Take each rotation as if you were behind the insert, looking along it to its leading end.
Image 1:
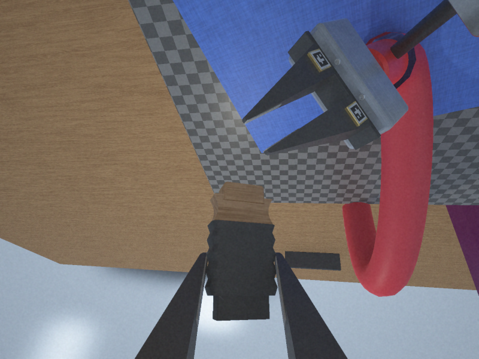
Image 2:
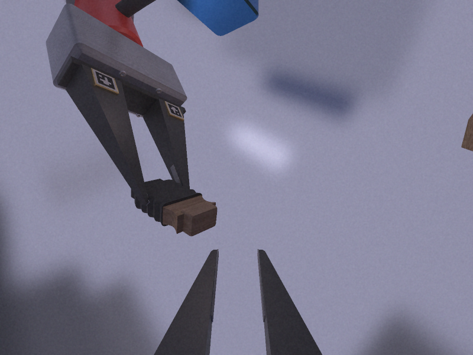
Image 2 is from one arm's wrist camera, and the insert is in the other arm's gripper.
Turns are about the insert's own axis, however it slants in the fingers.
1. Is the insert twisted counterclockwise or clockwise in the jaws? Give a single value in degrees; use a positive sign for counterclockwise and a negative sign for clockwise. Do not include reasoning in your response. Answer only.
-18
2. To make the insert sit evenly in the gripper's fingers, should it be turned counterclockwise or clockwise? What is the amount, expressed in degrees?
counterclockwise, 18 deg
